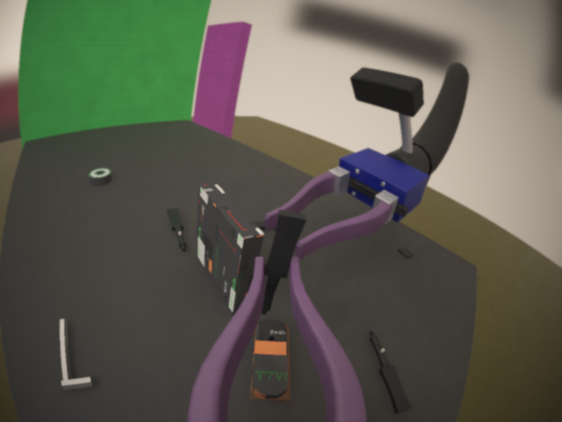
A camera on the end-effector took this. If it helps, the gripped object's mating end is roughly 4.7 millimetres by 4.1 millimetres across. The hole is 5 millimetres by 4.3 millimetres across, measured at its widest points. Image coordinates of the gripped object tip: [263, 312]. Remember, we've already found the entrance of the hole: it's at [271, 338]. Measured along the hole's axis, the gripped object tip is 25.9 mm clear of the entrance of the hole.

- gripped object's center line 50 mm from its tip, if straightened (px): [267, 256]
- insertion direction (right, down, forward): [-0.08, 0.88, 0.47]
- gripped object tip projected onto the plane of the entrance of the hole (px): [262, 332]
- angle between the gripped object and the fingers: 89°
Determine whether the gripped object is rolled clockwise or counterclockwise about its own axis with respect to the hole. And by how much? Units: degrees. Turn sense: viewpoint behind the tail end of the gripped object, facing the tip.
Unclear from this view: probably between 20° clockwise and 25° counterclockwise. I'd look again from closer, or from another side.
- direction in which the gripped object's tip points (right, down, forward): [-0.21, 0.85, 0.47]
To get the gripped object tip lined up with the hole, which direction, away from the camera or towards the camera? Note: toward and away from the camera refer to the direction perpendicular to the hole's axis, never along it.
towards
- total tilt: 8°
